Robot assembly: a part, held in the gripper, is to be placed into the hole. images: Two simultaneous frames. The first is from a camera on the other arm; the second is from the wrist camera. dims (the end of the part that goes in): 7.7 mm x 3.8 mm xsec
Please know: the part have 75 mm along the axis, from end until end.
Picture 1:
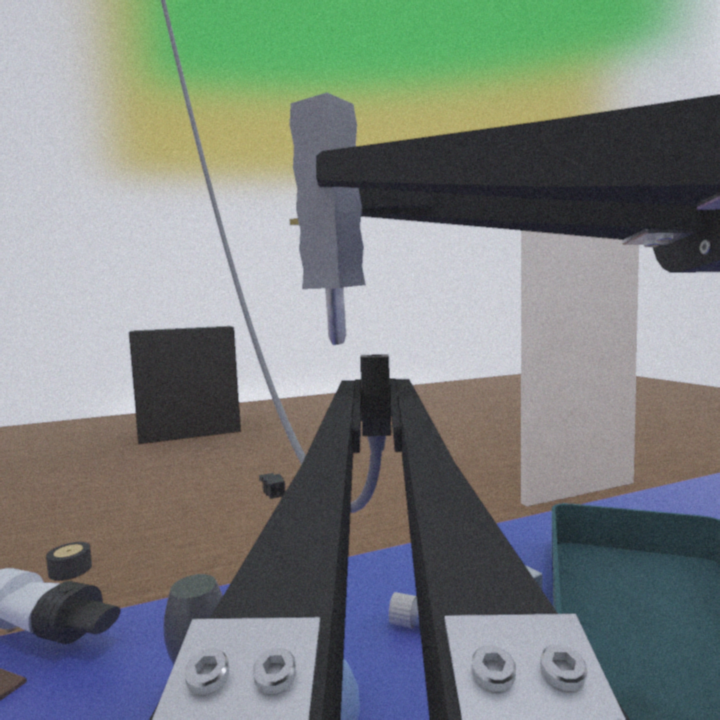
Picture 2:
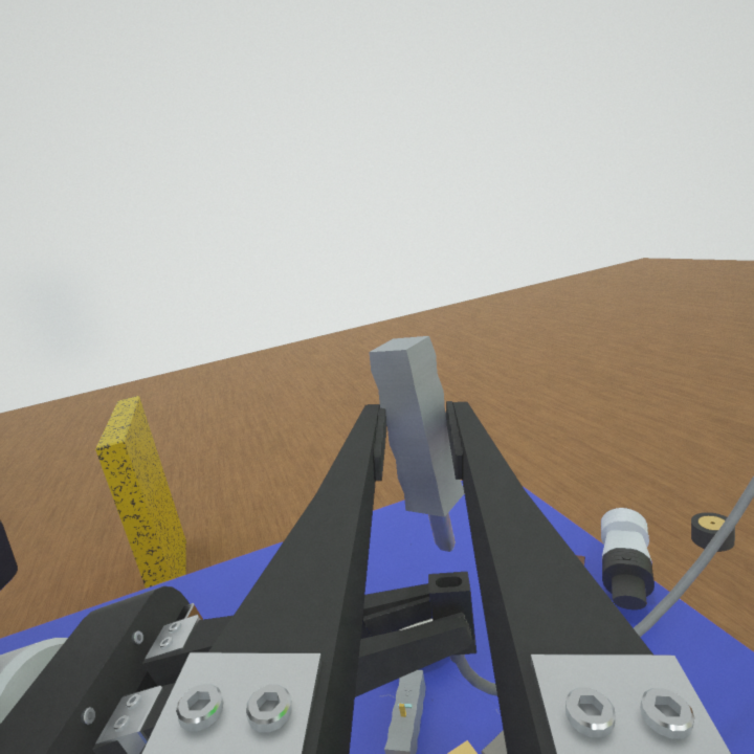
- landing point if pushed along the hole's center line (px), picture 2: [447, 558]
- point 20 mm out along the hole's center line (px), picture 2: [442, 529]
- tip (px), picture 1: [338, 344]
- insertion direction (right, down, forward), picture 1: [0.03, 1.00, 0.07]
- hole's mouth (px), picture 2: [448, 581]
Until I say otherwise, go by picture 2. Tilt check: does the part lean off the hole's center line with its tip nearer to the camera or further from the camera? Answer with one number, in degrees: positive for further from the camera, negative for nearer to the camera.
-1
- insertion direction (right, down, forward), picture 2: [0.13, 0.94, 0.30]
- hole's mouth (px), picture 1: [374, 355]
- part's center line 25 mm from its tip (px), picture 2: [431, 485]
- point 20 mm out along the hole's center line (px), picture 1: [372, 294]
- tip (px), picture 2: [446, 548]
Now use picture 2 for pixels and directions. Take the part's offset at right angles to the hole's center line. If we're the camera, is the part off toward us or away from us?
away from us
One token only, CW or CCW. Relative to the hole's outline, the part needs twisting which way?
CCW
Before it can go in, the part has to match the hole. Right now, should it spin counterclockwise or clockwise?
counterclockwise
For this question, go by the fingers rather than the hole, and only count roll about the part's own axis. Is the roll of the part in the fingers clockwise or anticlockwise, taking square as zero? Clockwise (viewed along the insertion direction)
clockwise
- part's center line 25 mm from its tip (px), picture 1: [333, 267]
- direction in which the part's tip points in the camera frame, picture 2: [0.23, 0.94, 0.27]
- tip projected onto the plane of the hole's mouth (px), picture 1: [338, 356]
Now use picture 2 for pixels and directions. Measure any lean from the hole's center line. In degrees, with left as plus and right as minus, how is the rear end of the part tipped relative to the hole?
+6°
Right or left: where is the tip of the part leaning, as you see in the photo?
right
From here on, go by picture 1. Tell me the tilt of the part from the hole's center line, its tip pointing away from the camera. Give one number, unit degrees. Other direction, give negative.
6
